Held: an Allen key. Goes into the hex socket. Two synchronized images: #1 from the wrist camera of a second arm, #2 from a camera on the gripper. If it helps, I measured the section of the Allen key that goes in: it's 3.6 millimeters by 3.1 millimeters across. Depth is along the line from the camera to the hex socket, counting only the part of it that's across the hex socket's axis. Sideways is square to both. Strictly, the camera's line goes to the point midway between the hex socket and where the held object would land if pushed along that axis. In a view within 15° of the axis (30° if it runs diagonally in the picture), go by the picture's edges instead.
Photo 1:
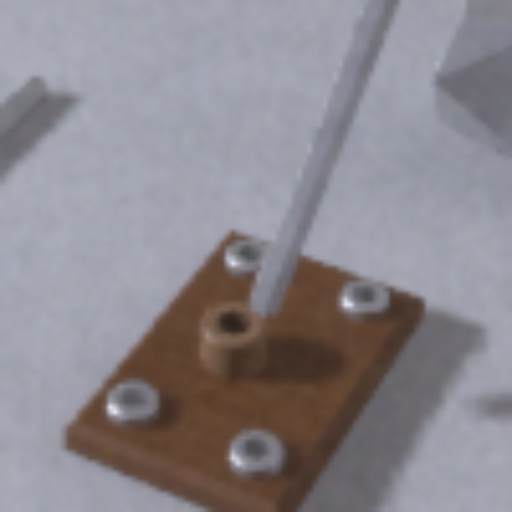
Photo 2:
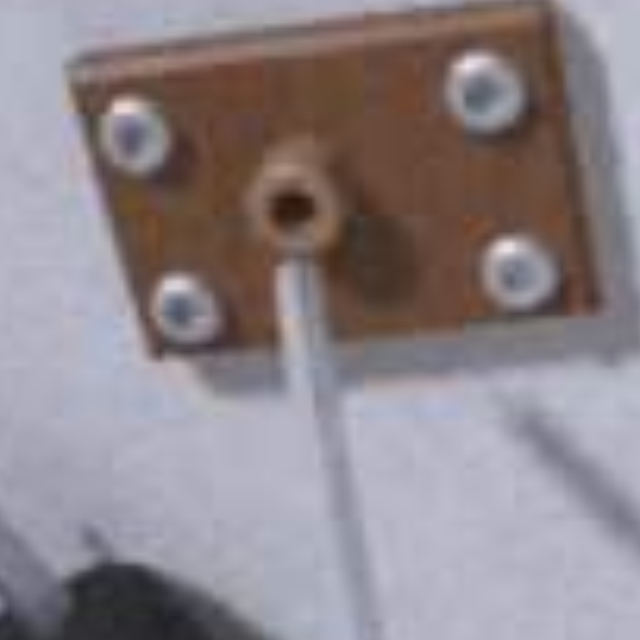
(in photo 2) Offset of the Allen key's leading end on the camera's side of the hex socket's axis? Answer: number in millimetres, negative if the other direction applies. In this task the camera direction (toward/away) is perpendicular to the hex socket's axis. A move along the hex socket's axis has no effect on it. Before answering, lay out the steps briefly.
Photo 2: tip at [296, 277], hex socket at [294, 213]
Photo 1: tip at [262, 308], hex socket at [234, 322]
Let g be the gap along the axis, d the offset away from photo 2's camera, and s the offset to the right in photo 2
s ≈ 1.9 mm
In photo 2 it looks 4.2 mm out along the axis: 0.51 g + 0.86 d - 0.01 s = 4.2
In photo 1 it looks 1.6 mm out along the axis: 0.74 g - 0.58 d + 0.34 s = 1.6
Solving: g = 3.5 mm, d = 2.8 mm
Answer: -2.8
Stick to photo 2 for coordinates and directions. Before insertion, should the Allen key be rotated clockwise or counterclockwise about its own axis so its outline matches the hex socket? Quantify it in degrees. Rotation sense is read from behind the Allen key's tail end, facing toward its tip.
Can't tell exactly from this view: somewhere between 23° clockwise and 12° counterclockwise. I'd look again from closer, or from another side.
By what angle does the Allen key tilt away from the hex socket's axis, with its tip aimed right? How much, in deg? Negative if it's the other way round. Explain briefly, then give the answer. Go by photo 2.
Tip at [296, 277]
30 mm back along its center line: [347, 589]
If it were straight, that would be at [204, 536]
The difference has a component of 154.1 px right
At about 16.91 px/mm, that's 154.1 / 16.91 = 9.1 mm
Its tail end leans asin(9.1 / 30) = 18° that way, so its tip points left
Answer: -18
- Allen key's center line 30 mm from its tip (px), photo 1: [351, 79]
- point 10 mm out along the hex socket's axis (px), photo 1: [235, 253]
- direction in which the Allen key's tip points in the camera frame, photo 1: [-0.30, 0.86, 0.42]
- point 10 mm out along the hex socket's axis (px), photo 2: [266, 281]
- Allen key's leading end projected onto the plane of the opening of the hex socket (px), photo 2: [305, 253]
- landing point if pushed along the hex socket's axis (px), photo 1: [261, 332]
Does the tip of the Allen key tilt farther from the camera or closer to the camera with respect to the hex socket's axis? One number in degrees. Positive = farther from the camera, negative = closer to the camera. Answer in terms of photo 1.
-8
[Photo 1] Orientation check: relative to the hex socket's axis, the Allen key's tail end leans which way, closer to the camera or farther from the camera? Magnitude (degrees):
farther, 8°
